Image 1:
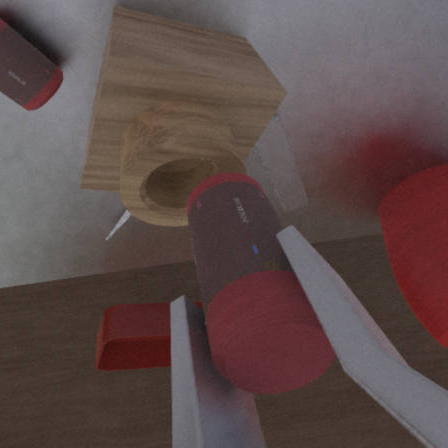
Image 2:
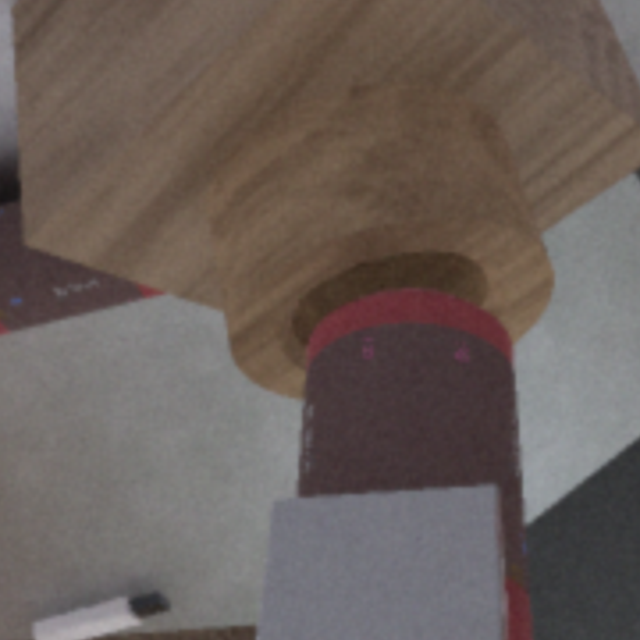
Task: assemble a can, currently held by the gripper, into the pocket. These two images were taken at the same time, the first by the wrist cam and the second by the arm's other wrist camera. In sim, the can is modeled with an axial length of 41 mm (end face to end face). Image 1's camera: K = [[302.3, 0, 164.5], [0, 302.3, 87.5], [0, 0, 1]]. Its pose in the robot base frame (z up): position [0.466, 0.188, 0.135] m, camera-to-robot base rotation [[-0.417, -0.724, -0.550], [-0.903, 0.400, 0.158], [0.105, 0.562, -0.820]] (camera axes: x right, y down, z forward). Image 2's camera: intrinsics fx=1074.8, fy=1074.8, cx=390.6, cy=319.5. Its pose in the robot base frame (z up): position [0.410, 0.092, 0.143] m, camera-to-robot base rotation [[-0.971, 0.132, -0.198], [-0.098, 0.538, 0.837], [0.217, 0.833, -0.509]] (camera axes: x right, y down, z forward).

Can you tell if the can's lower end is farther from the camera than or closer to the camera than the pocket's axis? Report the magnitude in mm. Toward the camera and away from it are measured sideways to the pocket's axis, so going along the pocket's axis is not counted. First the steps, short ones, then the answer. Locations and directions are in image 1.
Image 1: leading end at (224, 201), pocket at (184, 189)
Image 2: leading end at (410, 340), pocket at (394, 321)
Let g be the gap along the axis, d the offset away from image 1's camera, and s the offset to the right in image 1
s ≈ 11.7 mm
In image 1 it looks 5.5 mm out along the axis: 0.81 g + 0.59 d - 0.04 s = 5.5
In image 2 it looks 1.2 mm across the axis (right is positive): 0.9 d + 0.43 s = 1.2
Solving: g = 10.5 mm, d = -4.3 mm
So: Closer, 4.3 mm
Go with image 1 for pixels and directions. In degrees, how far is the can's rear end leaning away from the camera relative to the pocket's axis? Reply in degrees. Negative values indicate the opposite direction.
-14
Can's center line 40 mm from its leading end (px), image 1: (277, 352)
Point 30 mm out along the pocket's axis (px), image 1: (202, 284)
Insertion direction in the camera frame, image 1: [-0.11, -0.56, 0.82]
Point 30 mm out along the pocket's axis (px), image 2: (449, 529)
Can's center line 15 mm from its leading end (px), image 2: (410, 450)
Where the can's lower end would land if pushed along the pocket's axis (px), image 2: (391, 269)
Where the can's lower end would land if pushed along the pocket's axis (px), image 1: (216, 174)
